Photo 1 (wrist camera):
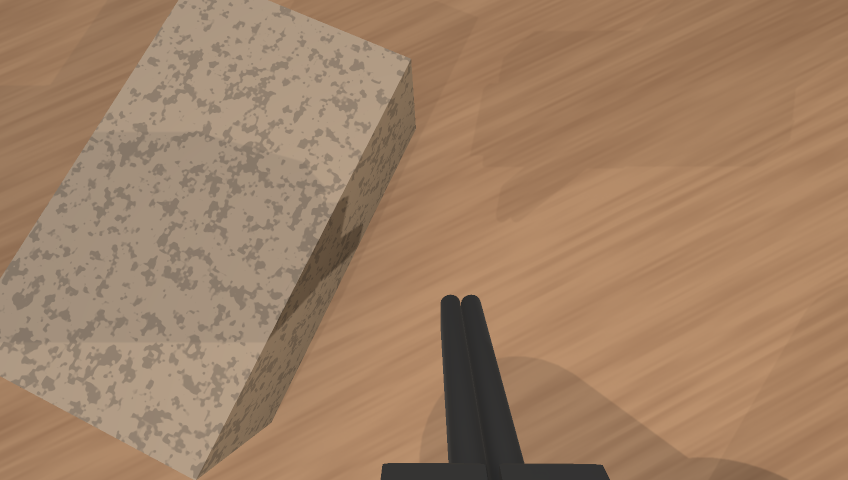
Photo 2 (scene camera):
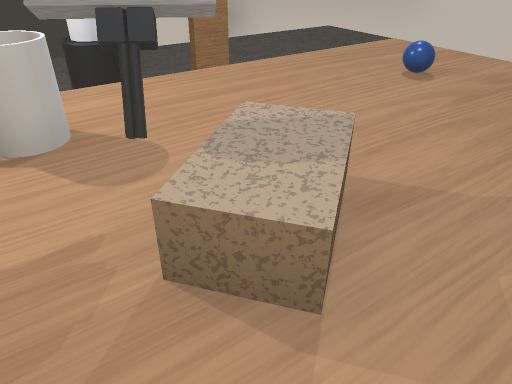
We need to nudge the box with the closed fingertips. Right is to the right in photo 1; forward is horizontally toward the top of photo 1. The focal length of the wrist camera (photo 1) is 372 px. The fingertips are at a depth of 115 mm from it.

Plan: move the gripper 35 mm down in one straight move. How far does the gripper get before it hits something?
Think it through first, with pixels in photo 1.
Path of the gripper's tip: (460, 312) to (452, 310)
Height above the table: 45 mm to 11 mm
Nothing is in the way.
Answer: All the way

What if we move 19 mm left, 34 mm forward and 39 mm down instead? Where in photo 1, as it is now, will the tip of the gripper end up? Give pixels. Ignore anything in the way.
(407, 230)

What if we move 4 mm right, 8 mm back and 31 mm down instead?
(463, 332)

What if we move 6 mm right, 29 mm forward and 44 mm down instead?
(464, 242)

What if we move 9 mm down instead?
(457, 312)

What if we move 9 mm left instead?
(432, 312)

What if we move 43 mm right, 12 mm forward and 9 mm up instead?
(608, 271)
